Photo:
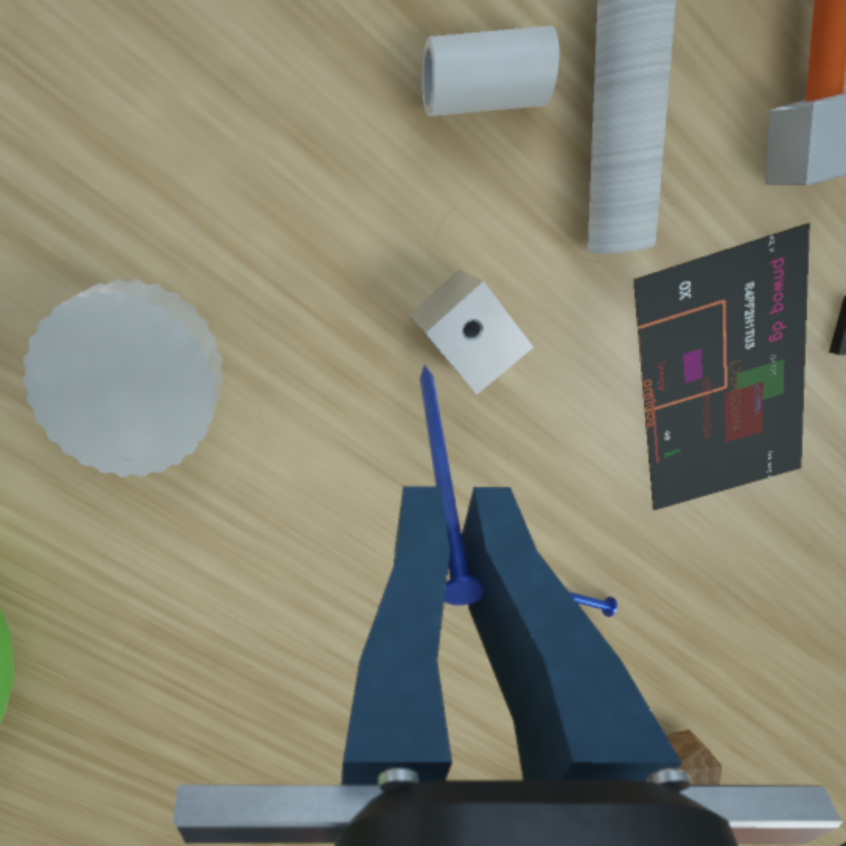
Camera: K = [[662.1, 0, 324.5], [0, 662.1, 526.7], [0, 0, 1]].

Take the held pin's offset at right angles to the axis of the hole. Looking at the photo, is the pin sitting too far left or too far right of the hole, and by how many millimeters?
Too far left, 16.1 mm
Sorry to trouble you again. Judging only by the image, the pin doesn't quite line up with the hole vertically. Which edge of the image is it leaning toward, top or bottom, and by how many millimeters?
Bottom, 5.9 mm
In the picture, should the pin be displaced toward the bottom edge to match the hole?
No
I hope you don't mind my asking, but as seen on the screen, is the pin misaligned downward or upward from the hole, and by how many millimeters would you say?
Downward, 5.9 mm
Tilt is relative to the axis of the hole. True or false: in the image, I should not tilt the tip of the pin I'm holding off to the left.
False
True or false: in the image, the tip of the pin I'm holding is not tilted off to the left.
True
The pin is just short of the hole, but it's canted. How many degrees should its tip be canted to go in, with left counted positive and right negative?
+3°
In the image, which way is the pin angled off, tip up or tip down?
Tip up
